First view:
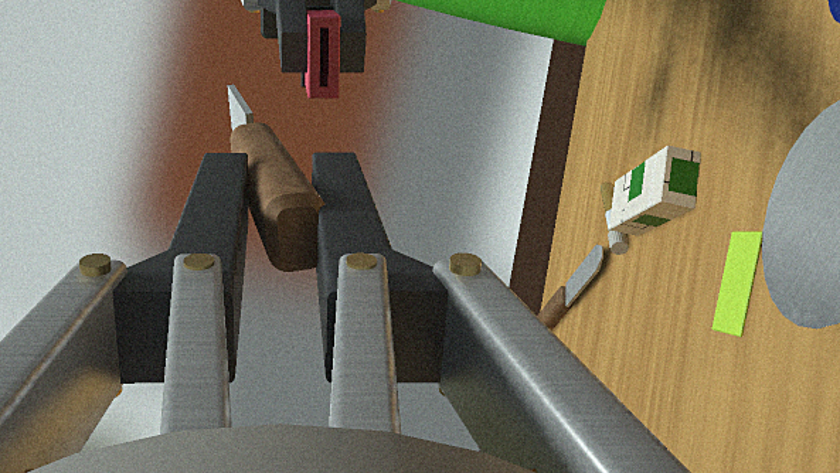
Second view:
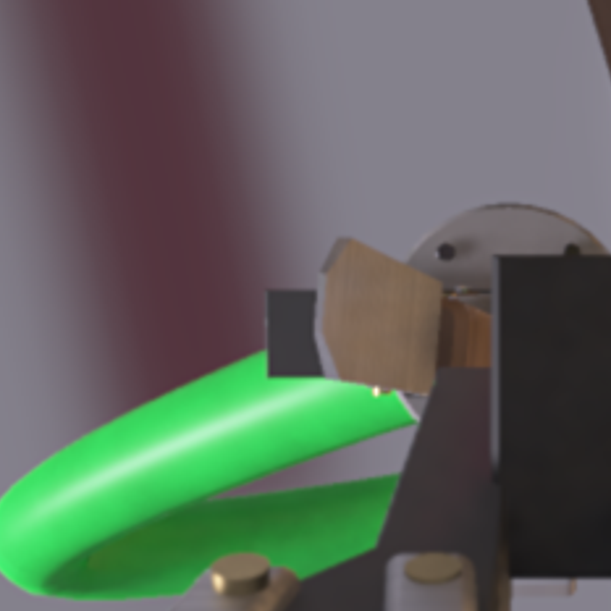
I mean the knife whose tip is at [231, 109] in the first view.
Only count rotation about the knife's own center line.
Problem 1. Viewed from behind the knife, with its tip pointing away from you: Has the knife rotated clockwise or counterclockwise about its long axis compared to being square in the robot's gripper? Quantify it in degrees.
Counterclockwise, 5 deg
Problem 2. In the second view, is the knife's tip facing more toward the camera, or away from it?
Toward
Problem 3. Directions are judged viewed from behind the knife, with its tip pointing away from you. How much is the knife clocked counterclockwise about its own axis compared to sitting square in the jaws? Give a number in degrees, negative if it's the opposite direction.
5
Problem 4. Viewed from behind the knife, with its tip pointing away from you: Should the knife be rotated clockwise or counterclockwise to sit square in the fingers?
Clockwise
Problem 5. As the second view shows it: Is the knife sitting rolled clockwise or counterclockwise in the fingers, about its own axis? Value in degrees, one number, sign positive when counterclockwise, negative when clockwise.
-5
